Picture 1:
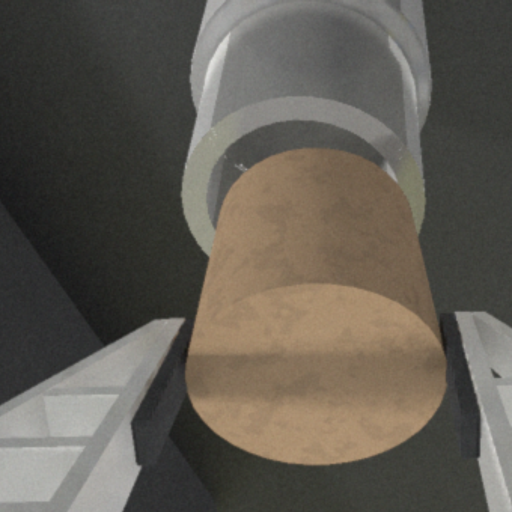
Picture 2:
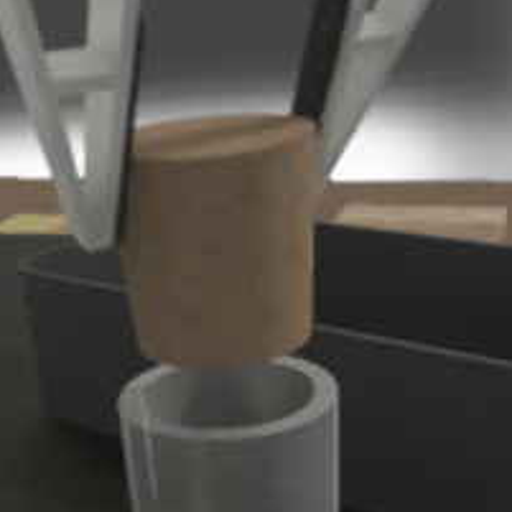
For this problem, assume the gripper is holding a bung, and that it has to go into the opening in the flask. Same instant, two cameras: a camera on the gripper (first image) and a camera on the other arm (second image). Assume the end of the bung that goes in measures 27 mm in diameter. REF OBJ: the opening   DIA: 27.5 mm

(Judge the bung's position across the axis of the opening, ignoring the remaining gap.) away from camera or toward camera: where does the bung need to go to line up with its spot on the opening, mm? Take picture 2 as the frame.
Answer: away from camera, 4.2 mm
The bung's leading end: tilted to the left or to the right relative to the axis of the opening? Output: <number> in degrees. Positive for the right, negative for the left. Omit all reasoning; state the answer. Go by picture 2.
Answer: +2
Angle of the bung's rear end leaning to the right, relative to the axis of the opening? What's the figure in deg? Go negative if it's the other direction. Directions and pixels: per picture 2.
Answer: -2
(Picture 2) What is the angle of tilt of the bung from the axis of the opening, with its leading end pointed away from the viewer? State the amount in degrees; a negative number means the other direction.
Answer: +1
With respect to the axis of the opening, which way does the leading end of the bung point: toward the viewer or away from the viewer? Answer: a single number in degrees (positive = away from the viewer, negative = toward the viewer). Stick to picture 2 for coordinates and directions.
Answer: +1
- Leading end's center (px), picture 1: (316, 232)
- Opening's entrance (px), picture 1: (304, 206)
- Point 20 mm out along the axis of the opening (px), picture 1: (297, 300)
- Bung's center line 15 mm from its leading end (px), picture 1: (317, 309)
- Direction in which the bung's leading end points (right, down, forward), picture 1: [-0.04, -0.71, 0.70]
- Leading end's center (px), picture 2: (224, 335)
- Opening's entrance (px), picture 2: (228, 392)
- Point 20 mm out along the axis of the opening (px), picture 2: (219, 262)
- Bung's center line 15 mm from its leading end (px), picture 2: (214, 230)
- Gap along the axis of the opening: 10.6 mm
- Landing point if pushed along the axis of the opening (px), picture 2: (229, 402)
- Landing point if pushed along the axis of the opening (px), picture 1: (318, 185)
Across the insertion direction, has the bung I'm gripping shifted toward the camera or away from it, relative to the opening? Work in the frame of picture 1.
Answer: It has shifted toward the camera.
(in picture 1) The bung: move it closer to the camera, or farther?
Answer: Farther
